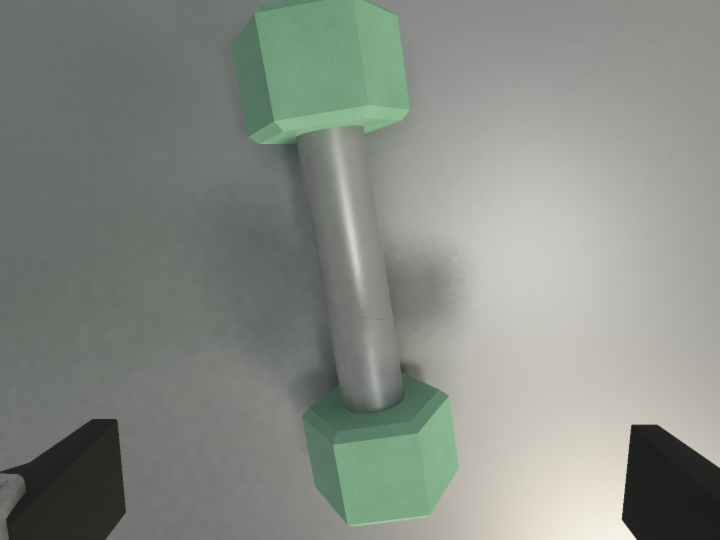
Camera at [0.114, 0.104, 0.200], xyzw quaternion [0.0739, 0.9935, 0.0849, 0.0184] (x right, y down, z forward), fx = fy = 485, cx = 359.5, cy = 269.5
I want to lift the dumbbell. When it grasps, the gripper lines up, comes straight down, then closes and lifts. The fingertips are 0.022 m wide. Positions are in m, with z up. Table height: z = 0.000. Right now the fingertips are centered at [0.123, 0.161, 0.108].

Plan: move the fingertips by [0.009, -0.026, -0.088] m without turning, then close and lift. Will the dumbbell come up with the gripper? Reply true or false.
true

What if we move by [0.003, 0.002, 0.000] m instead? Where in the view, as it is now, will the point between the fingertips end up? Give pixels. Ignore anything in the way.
[359, 478]

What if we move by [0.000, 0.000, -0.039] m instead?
[371, 391]
